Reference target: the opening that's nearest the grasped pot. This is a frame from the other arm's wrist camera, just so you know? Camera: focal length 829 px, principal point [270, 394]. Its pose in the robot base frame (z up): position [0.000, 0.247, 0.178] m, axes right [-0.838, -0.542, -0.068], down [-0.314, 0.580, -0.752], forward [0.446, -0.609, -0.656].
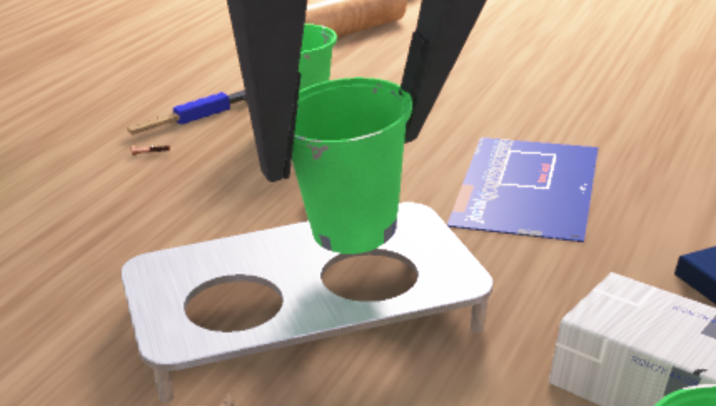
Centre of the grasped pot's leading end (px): [354, 228]
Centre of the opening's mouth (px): [369, 273]
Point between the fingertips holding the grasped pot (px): [340, 156]
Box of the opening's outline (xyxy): [320, 247, 419, 301]
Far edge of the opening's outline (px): [369, 247]
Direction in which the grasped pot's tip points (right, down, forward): [0.15, 0.70, 0.70]
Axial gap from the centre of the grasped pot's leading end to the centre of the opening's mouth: 13 mm
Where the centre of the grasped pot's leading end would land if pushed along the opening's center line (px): [354, 262]
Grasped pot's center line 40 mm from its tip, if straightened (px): [354, 116]
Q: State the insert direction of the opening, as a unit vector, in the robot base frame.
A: [0.00, 0.00, -1.00]
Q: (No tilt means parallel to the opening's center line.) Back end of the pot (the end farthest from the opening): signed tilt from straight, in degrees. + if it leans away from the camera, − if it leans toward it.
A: -4°
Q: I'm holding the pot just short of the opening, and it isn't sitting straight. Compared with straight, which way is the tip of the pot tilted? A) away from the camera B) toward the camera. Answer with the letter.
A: A
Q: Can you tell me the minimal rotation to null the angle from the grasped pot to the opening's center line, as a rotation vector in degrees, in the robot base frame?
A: [6, -2, 0]
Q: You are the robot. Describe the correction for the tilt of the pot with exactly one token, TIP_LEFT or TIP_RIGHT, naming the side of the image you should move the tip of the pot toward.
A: TIP_LEFT
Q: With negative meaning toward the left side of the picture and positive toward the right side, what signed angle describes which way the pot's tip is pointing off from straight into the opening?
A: +4°
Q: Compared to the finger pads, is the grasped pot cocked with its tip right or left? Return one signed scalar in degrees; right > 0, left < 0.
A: 6
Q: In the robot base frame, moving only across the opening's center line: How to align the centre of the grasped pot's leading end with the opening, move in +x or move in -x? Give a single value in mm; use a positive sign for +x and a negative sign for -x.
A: -8
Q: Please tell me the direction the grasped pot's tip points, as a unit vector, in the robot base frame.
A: [-0.04, -0.10, -0.99]
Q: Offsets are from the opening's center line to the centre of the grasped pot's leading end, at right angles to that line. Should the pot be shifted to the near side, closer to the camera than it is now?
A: Yes
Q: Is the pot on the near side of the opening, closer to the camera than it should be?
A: No
